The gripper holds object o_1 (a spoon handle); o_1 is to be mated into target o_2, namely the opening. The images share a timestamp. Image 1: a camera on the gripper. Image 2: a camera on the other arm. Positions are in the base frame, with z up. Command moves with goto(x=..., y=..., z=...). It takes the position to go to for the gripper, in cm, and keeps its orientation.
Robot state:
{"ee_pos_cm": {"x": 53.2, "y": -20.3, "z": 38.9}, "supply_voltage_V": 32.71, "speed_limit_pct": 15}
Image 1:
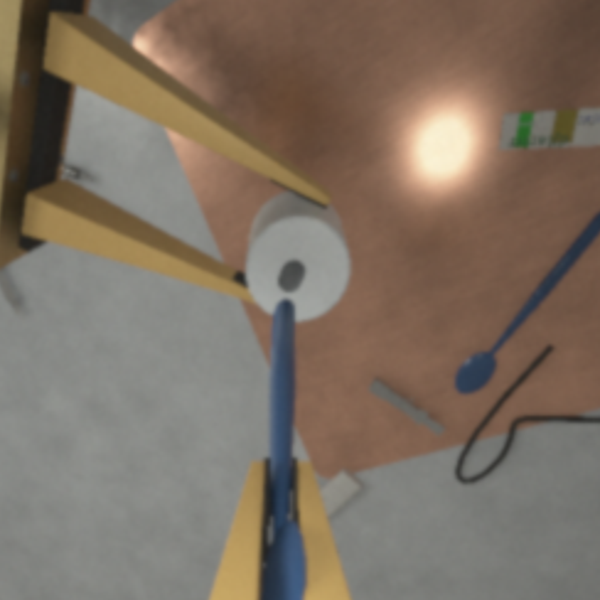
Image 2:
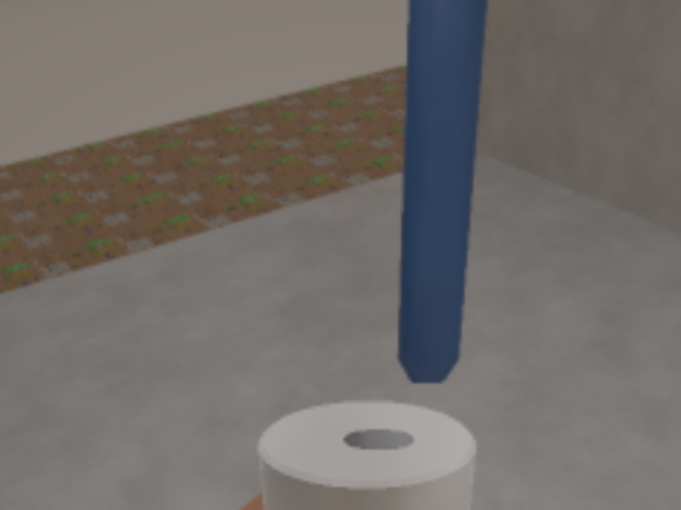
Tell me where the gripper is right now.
{"x": 53.2, "y": -20.3, "z": 38.9}
